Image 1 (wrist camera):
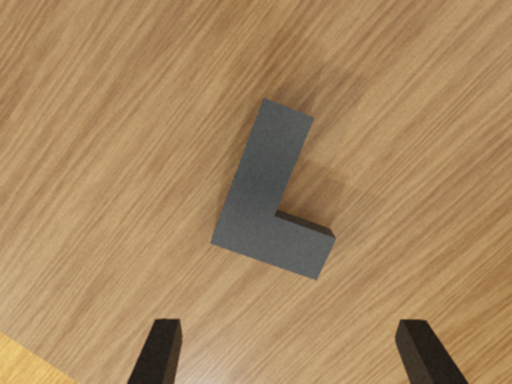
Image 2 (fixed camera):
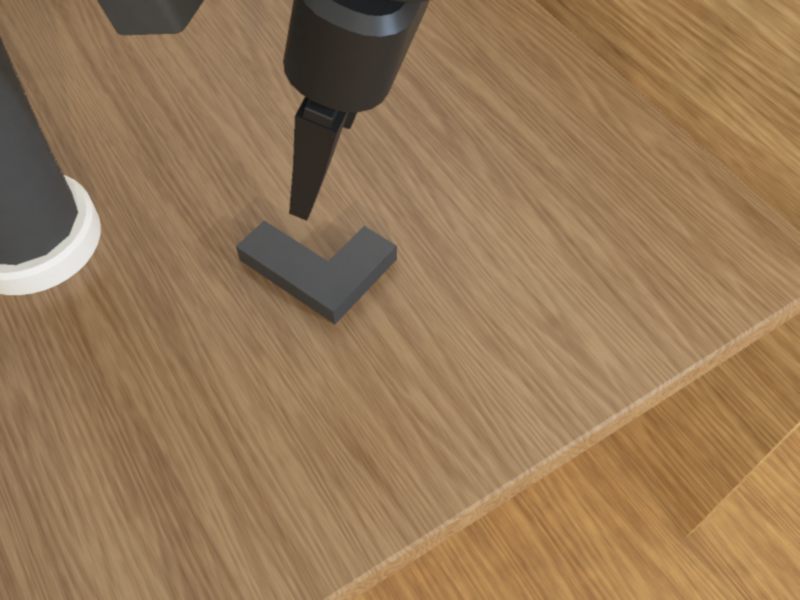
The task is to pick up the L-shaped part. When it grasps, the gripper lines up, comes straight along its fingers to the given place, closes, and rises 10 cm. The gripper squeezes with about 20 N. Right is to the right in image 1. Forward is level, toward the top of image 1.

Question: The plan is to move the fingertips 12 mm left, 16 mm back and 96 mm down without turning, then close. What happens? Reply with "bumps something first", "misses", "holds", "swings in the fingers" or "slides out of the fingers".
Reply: bumps something first

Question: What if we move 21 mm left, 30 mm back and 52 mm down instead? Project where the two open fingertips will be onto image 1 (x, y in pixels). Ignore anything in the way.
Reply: (162, 313) and (298, 313)
